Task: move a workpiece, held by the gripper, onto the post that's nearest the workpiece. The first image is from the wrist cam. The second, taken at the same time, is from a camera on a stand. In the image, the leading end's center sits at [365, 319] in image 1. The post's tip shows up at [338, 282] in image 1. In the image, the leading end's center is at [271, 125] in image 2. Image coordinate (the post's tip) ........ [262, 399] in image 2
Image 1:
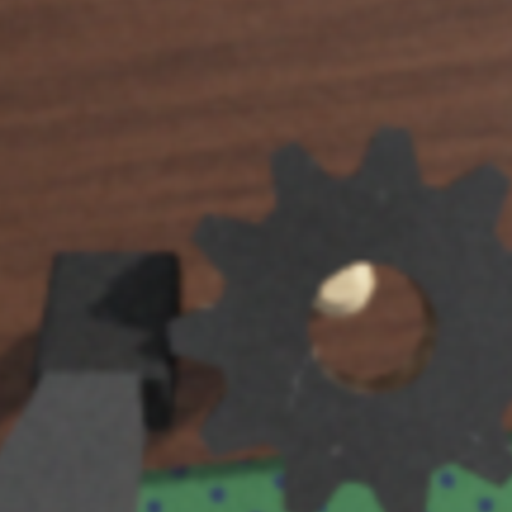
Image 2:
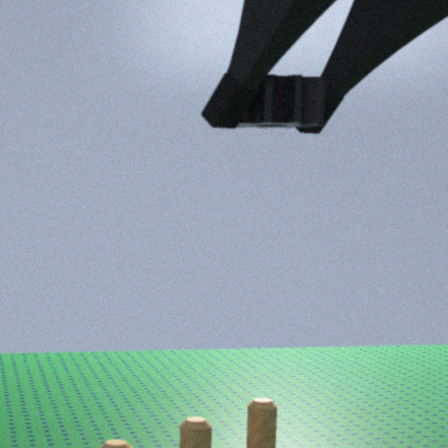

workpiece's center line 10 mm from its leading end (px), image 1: [370, 326]
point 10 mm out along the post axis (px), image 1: [340, 284]
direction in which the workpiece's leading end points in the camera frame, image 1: [0.00, -0.01, 1.00]
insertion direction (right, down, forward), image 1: [0.00, -0.01, 1.00]
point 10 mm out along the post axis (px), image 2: [263, 370]
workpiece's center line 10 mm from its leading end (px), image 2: [273, 93]
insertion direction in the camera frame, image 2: [-0.01, 0.99, 0.17]
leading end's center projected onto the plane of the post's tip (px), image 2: [262, 399]
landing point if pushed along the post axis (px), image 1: [338, 282]
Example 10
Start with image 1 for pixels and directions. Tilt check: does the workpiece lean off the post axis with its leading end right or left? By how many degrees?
0°
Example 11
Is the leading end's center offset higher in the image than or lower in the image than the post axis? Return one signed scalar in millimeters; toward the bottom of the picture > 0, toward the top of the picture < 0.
0.1
